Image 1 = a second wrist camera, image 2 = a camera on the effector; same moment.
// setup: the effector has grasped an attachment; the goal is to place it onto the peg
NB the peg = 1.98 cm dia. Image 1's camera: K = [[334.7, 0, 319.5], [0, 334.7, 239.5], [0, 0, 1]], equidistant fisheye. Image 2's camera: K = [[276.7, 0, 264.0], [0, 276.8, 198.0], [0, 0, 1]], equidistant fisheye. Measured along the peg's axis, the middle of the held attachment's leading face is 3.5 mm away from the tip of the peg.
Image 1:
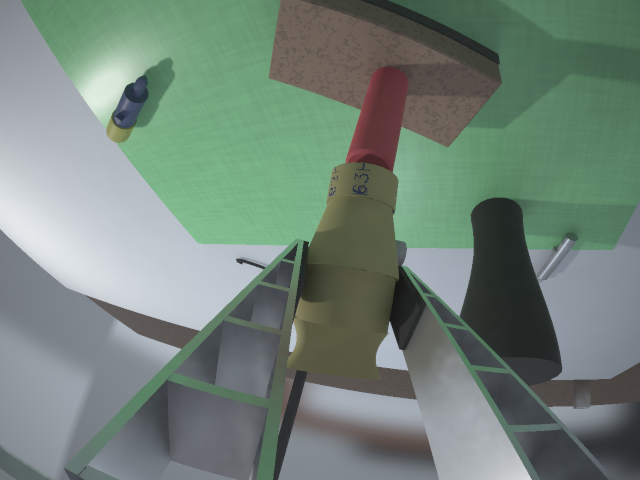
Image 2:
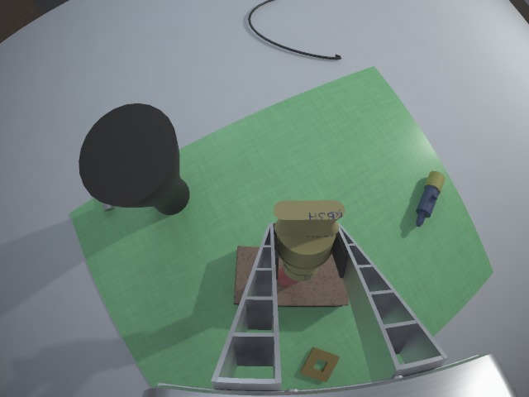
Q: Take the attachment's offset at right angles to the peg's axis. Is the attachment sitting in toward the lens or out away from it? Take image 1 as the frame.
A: out

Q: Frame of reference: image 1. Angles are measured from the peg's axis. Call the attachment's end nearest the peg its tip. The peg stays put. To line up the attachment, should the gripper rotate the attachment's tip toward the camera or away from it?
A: Rotate the tip 14.0° away from the camera.

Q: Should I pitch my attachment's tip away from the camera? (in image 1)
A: Yes.
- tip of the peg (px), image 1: (368, 167)
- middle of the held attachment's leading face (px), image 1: (365, 177)
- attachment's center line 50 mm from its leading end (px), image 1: (345, 301)
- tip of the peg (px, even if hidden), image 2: (299, 267)
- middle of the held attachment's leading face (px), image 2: (300, 264)
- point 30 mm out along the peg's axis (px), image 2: (308, 261)
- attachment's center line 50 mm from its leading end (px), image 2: (305, 234)
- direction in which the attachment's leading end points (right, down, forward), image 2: [0.06, 0.57, 0.82]
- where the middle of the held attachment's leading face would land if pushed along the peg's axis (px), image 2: (299, 265)
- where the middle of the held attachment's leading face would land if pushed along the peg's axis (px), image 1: (366, 170)

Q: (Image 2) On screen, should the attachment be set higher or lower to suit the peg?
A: lower

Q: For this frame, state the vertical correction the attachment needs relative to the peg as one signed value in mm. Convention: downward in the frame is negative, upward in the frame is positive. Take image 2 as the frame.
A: -2.0 mm
